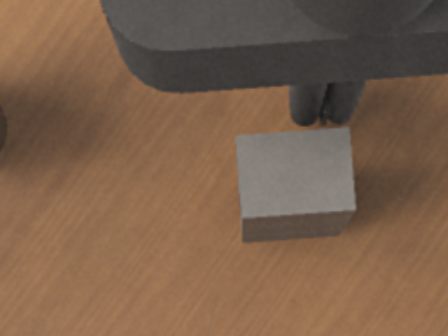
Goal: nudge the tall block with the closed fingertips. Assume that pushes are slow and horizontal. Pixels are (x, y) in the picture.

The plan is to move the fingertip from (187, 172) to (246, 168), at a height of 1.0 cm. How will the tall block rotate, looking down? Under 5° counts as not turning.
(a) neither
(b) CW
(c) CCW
b

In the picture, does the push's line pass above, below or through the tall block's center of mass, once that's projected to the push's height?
Above it

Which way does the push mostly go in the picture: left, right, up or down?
right
